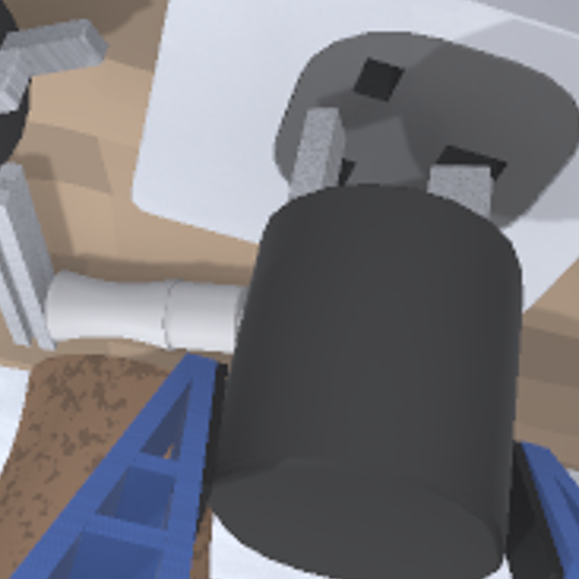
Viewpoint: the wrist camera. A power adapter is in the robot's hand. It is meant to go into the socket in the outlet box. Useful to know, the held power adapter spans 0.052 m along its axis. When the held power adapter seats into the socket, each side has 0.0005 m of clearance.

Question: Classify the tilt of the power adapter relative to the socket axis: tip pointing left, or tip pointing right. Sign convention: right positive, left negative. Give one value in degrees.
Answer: 0
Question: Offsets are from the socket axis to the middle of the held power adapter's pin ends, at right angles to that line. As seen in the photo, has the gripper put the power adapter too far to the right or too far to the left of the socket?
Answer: It has put it too far to the left.
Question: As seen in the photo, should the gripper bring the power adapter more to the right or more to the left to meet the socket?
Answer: It should bring it more to the right.
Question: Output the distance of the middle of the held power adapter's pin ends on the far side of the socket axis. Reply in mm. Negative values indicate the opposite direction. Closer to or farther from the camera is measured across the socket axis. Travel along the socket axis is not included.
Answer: 4.6
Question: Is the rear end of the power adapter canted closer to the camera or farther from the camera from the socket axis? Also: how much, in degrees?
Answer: Closer, 1°
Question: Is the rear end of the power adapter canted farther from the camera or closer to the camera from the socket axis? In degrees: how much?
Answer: Closer, 1°
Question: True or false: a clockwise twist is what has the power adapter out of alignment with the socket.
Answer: False
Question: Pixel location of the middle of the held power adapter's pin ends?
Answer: (408, 172)
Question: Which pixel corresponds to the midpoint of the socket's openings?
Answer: (420, 148)
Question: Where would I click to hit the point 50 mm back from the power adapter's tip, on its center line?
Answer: (355, 520)
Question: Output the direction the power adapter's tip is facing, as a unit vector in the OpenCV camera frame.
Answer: [0.17, -0.80, 0.57]
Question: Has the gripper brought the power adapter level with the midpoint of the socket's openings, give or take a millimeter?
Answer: Yes
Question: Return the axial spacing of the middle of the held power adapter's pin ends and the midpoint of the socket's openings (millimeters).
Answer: 1.0 mm
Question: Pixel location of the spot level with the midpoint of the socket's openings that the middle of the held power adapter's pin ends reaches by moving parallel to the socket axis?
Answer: (409, 166)
